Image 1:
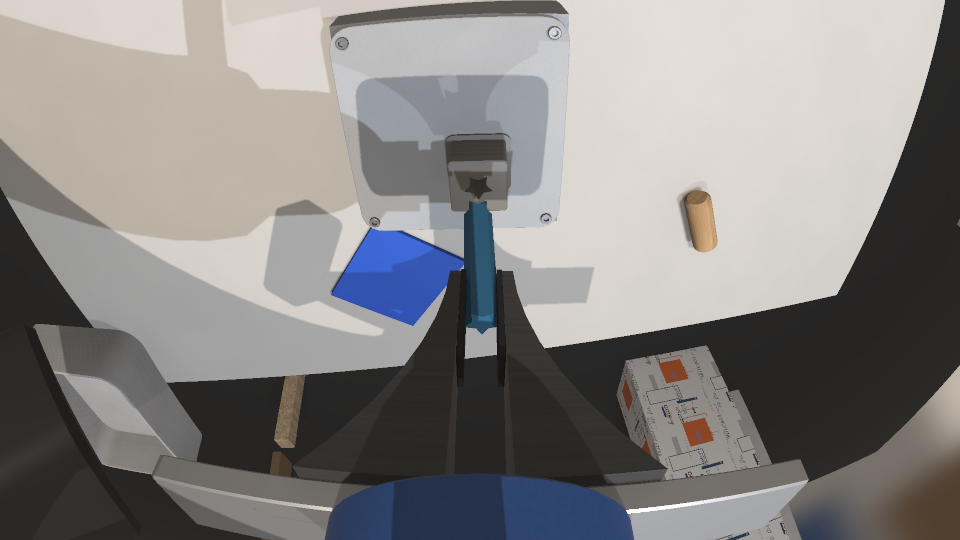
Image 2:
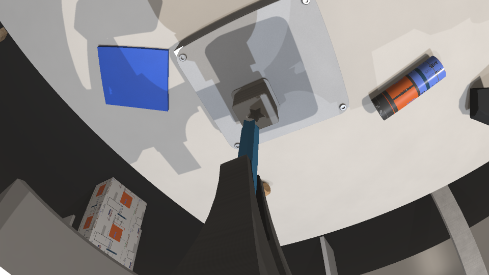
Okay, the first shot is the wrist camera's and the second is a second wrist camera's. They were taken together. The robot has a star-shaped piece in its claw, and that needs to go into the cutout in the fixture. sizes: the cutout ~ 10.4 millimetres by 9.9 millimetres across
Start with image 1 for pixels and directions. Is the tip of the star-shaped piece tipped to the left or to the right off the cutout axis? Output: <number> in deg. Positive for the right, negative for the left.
-2
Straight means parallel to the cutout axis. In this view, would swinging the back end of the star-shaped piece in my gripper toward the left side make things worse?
No
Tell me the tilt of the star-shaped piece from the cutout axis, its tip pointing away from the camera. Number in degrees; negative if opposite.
-3
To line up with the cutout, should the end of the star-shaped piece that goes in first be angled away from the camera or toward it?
away
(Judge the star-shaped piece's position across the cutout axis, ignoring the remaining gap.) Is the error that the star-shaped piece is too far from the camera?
Yes
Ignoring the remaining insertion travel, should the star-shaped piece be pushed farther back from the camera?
No.
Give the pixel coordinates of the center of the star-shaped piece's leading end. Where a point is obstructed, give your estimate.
(477, 210)
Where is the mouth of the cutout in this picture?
(478, 187)
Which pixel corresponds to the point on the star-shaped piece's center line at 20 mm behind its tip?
(479, 249)
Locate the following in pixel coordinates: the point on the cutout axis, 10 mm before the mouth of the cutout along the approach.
(477, 203)
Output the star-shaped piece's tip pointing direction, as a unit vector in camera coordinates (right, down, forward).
[-0.03, -0.71, 0.70]
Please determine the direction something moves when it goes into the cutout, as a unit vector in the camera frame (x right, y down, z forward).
[0.01, -0.67, 0.74]
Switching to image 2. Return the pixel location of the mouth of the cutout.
(255, 114)
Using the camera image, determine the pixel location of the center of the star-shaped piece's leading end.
(250, 125)
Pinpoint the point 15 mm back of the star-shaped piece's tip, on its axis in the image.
(248, 143)
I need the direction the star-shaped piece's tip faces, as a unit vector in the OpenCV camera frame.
[0.07, -0.63, 0.77]
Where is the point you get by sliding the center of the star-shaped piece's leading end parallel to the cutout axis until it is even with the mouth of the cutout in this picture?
(250, 116)
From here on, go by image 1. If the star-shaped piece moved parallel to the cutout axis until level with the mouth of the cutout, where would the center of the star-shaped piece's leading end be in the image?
(478, 195)
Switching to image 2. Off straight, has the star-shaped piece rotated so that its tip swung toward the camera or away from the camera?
Toward the camera
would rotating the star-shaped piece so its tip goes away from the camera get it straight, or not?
yes
